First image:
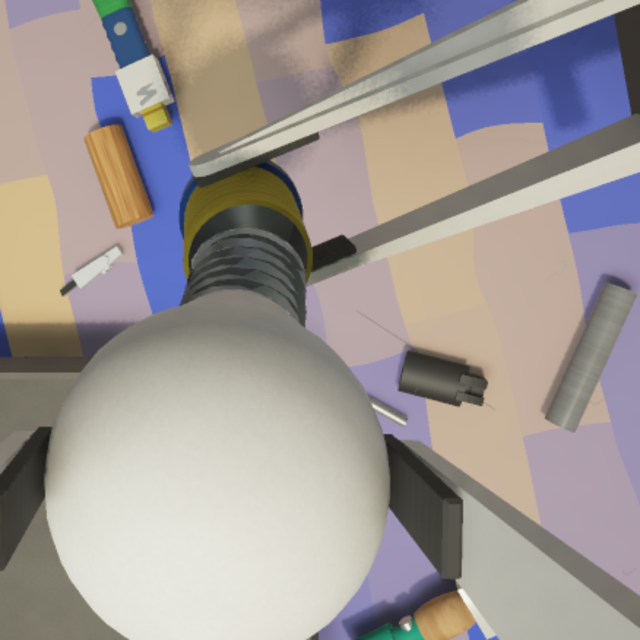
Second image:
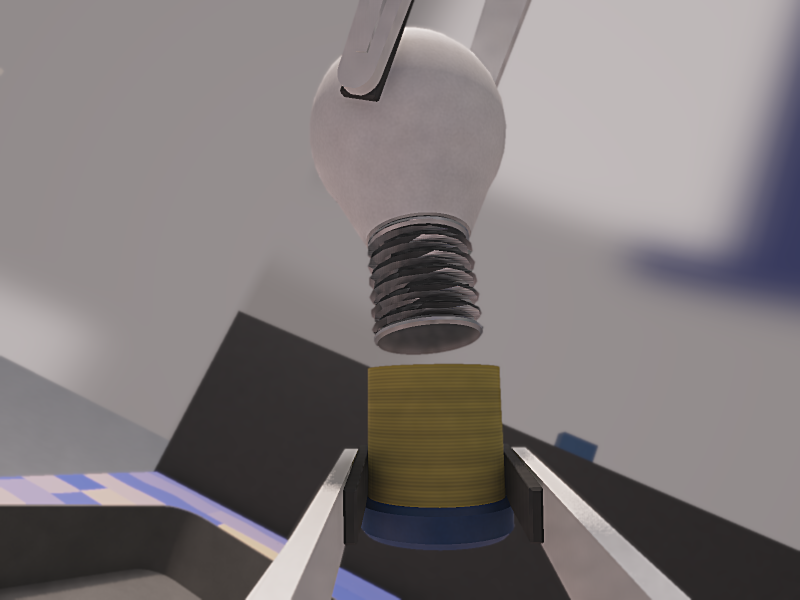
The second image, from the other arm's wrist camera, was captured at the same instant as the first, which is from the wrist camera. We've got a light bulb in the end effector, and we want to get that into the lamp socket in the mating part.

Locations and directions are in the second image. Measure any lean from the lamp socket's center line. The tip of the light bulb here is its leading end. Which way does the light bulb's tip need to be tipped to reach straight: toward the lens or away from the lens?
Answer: Away from the lens, by 10°.

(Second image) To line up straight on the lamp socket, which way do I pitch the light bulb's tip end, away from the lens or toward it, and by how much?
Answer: Away from the lens, 10°

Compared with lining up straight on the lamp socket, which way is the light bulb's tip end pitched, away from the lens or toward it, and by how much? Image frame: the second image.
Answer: Toward the lens, 10°

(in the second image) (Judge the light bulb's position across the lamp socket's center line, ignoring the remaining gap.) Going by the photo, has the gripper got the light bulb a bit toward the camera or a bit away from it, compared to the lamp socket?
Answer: A bit away from the camera, 0.6 mm.

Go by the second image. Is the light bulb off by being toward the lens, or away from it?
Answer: Away from the lens, 0.6 mm.

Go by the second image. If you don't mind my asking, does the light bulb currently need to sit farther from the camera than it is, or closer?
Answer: closer

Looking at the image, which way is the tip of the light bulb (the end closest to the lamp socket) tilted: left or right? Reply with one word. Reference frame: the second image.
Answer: right

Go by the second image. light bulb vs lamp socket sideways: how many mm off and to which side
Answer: 0.9 mm, left

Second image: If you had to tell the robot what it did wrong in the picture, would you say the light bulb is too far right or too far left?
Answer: I'd say it's too far left.

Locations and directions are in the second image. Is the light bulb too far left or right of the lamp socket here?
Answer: left
